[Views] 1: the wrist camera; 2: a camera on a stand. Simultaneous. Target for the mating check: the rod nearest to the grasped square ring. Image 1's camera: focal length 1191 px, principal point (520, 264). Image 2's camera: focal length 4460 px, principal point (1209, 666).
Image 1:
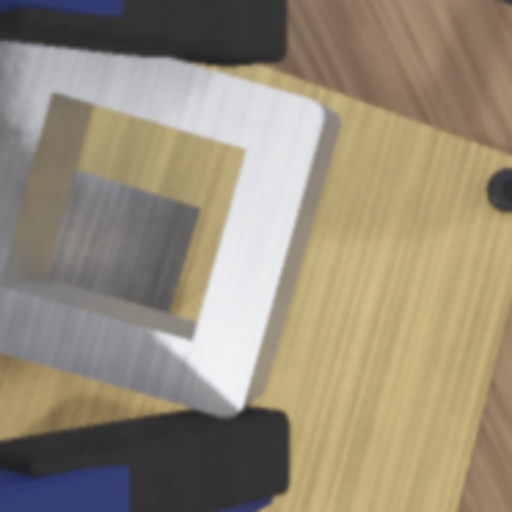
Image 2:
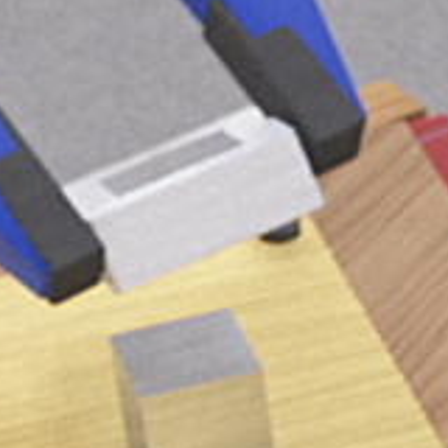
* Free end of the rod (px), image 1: (105, 257)
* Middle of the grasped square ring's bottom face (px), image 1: (159, 215)
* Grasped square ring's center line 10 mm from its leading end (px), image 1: (126, 217)
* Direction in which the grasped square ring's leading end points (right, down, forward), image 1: [0.00, -0.06, 1.00]
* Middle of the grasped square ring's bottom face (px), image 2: (203, 235)
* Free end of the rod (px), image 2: (185, 352)
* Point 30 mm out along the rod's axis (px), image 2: (155, 168)
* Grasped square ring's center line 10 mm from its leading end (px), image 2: (173, 168)
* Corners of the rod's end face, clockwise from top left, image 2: (108, 335), (229, 307), (263, 369), (139, 399)
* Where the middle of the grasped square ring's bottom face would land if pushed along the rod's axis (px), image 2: (221, 353)
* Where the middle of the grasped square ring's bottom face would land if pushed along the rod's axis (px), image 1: (136, 225)

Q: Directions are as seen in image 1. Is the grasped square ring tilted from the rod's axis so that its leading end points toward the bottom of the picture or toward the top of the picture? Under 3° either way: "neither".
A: Up

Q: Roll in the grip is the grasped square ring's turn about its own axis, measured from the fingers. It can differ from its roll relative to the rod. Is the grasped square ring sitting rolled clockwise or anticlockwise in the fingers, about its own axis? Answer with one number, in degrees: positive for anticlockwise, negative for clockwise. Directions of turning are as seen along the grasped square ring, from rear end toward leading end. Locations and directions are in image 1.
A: -16

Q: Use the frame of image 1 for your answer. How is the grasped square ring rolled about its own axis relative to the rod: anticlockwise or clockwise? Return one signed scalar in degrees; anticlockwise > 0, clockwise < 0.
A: +1

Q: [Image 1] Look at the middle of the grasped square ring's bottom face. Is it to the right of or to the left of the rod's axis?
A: Right

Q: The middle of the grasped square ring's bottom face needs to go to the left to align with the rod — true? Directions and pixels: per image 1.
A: Yes

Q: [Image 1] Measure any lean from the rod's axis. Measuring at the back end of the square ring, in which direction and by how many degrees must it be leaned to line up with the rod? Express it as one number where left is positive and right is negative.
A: -24°

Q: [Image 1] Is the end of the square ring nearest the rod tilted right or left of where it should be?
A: right

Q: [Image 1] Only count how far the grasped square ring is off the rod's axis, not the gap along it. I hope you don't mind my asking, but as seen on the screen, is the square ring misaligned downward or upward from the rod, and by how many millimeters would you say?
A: Upward, 4 mm

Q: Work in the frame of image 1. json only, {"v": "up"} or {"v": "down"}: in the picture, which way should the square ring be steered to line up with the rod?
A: {"v": "down"}
